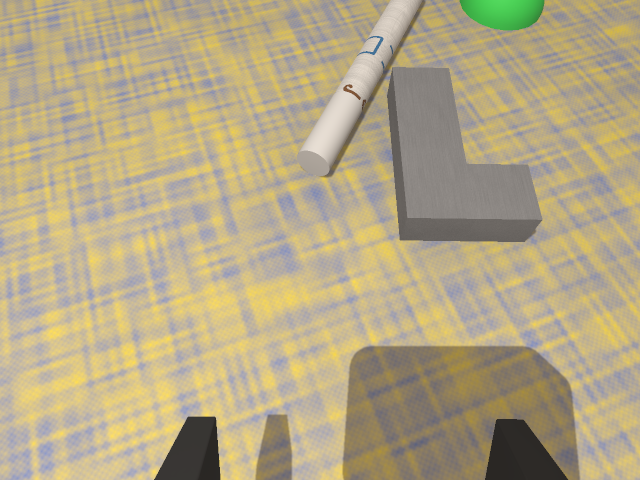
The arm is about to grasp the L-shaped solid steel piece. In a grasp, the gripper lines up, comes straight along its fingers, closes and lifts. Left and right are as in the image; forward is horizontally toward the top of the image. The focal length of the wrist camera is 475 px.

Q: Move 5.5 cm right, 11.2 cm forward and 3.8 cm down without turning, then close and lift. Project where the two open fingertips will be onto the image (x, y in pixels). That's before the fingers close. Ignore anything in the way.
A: (394, 165) and (542, 168)

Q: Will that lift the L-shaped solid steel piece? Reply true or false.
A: true
